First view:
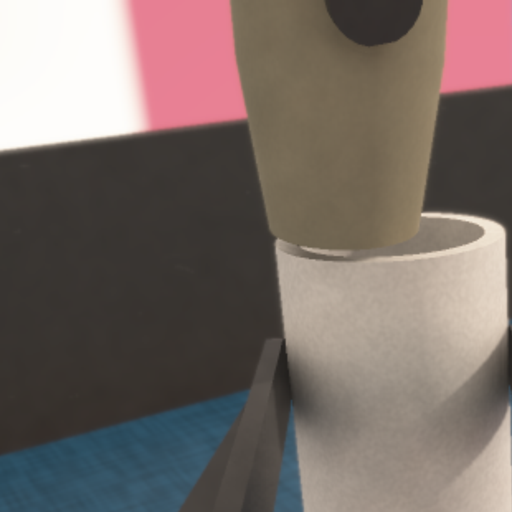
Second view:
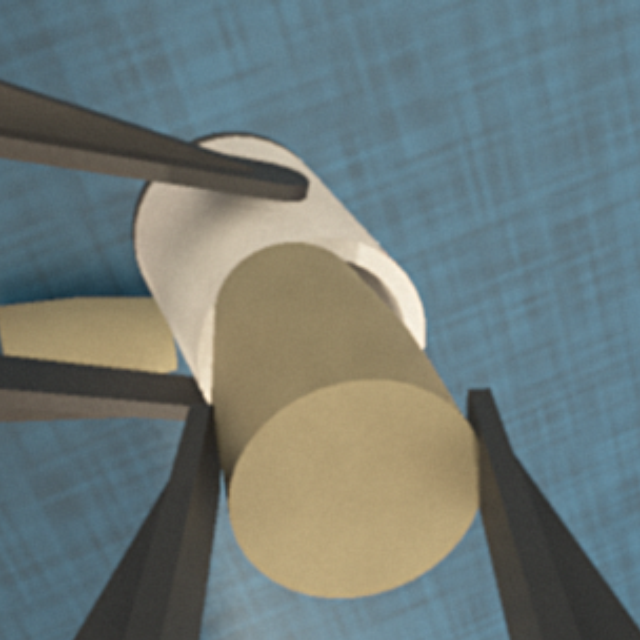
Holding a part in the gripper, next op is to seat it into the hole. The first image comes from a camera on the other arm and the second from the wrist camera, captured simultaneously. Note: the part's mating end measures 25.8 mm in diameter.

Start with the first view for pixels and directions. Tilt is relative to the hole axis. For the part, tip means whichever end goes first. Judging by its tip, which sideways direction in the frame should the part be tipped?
Right
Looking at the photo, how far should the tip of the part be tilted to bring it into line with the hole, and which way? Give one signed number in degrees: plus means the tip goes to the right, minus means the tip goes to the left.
4°
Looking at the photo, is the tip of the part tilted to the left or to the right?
To the left.
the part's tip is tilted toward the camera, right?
no
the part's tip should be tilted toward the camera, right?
yes
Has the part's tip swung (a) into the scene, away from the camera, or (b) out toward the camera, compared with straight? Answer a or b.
a
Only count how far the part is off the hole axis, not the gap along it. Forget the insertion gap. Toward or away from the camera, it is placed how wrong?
Too much toward the camera
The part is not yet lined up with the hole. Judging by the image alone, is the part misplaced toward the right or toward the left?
Toward the left
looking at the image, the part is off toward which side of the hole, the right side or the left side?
the left side
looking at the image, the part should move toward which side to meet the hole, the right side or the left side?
the right side
